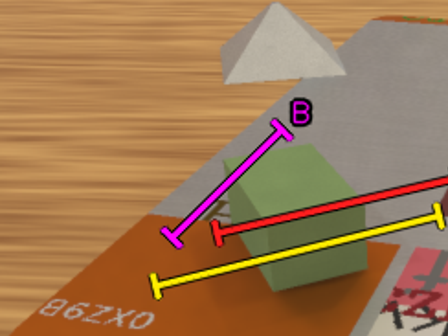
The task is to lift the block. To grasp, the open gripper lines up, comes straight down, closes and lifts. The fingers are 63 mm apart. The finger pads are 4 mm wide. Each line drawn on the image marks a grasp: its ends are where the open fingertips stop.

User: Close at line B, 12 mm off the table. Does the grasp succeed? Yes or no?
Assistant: No
